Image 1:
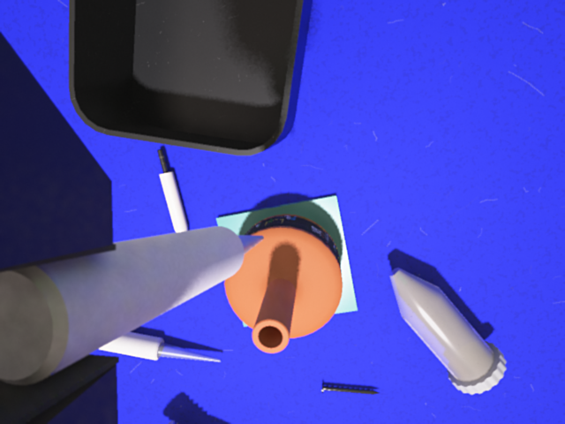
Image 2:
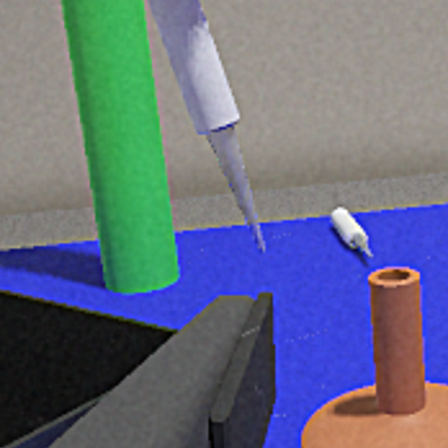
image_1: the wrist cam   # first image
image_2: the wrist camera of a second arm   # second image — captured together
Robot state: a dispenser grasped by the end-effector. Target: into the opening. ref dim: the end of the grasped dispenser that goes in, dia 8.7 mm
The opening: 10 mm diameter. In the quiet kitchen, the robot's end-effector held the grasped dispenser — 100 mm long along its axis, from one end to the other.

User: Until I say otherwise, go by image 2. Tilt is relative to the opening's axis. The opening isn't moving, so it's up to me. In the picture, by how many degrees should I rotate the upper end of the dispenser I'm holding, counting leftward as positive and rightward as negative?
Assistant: -13°
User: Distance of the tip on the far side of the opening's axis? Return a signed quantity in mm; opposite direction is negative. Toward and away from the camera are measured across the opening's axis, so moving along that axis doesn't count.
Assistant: 18.6
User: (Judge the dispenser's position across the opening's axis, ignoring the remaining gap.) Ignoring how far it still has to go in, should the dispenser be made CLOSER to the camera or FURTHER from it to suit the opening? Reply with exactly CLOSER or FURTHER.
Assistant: CLOSER
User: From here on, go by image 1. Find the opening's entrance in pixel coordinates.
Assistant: [270, 337]
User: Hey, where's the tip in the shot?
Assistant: [261, 237]
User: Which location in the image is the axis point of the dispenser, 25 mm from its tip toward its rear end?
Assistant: [238, 245]
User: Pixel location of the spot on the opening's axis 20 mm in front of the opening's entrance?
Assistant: [262, 368]
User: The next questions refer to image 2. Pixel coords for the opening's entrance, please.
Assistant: [393, 275]
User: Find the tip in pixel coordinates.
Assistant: [263, 251]
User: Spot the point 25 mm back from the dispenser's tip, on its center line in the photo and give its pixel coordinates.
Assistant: [235, 175]
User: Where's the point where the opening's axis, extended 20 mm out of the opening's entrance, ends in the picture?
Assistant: [390, 208]
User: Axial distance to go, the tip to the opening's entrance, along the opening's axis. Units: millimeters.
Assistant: 4.9 mm
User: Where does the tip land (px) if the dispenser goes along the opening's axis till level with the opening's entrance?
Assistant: [264, 266]
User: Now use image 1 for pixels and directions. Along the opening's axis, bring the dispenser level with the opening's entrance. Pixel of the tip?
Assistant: [263, 233]
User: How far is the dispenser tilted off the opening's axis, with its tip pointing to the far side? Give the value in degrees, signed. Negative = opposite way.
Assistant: 9
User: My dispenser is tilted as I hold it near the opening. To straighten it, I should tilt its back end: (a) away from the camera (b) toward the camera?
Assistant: a
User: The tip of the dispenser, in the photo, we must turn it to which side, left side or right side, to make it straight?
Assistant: left
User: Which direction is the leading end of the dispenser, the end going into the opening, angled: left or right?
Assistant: right
